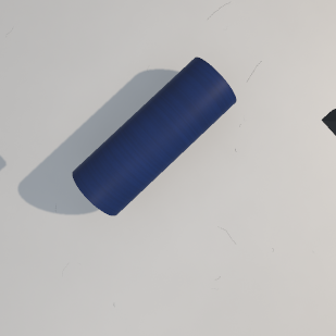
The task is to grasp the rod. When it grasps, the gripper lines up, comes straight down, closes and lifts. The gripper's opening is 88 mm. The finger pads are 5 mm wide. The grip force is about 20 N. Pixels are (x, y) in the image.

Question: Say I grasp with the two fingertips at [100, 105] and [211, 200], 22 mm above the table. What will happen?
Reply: It's held firmly, and lifts cleanly.
